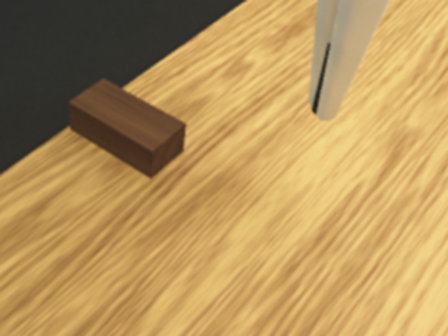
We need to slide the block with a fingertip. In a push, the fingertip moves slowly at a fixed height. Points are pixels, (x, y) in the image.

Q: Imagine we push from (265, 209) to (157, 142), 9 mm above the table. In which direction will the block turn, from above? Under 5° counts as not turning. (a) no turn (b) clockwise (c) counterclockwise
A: a
